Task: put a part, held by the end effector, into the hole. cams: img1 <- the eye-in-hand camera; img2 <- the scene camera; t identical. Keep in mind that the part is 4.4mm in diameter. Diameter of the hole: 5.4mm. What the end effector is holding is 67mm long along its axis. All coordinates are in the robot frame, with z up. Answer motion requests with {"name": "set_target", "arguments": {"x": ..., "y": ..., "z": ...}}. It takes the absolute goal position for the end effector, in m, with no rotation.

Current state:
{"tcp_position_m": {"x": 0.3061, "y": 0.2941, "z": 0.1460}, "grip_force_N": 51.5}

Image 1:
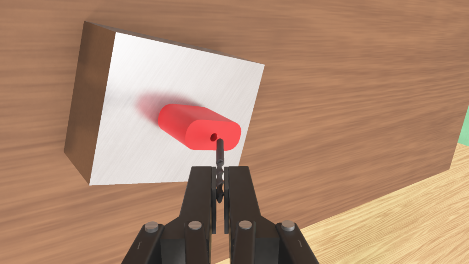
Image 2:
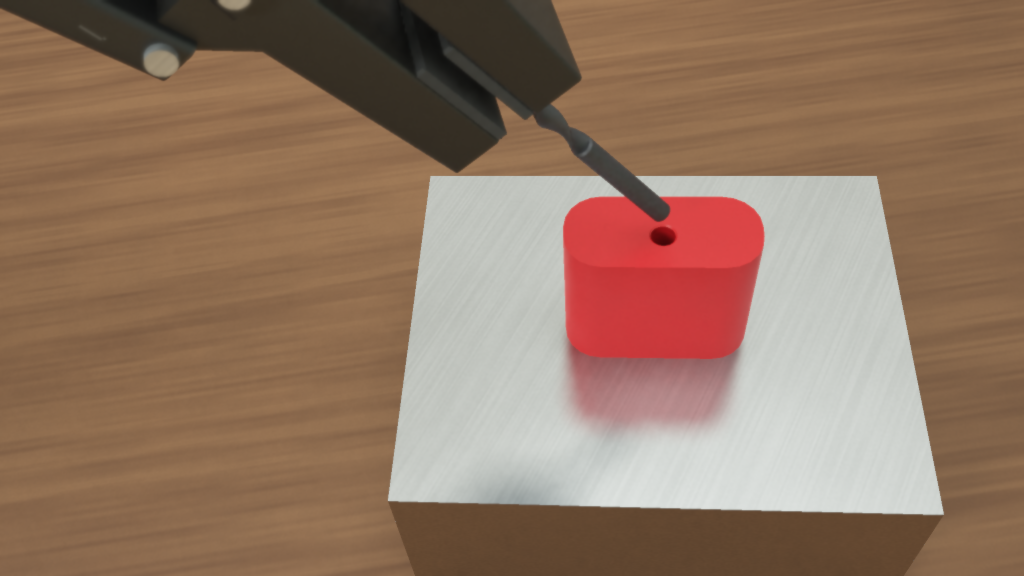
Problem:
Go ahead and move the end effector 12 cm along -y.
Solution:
{"name": "set_target", "arguments": {"x": 0.3061, "y": 0.1741, "z": 0.1460}}
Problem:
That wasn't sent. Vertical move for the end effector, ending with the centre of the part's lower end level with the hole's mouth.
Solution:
{"name": "set_target", "arguments": {"x": 0.3061, "y": 0.2941, "z": 0.1386}}
